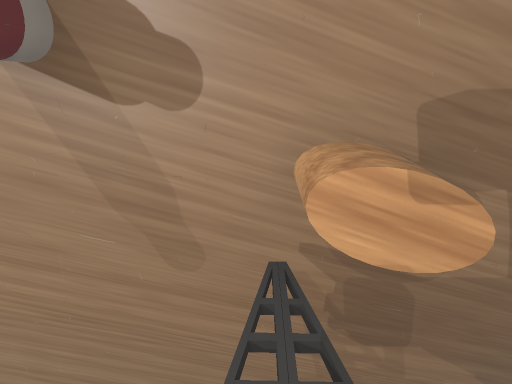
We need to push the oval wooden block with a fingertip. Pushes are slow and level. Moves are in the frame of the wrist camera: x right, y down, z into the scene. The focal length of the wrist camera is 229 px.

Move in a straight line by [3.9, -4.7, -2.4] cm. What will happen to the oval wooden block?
It slides, and turns clockwise by about 35° (seen from above).

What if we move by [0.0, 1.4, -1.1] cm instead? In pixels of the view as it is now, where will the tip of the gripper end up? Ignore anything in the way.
[279, 300]

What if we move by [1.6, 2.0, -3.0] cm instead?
[319, 333]

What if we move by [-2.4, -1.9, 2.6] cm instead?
[238, 226]

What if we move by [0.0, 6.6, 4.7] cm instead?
[271, 331]
